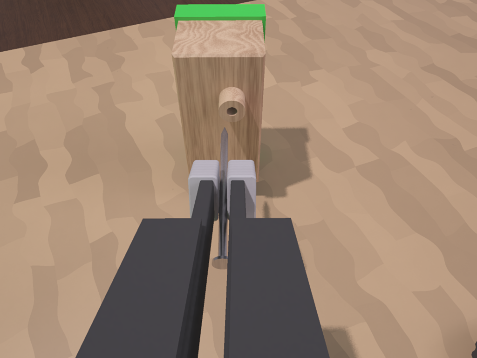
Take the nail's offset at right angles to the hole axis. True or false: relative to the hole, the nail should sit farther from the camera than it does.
False

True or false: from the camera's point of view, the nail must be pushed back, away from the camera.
False

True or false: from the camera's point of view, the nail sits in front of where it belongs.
False

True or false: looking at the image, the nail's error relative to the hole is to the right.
False

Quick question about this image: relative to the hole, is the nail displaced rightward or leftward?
It's displaced leftward.
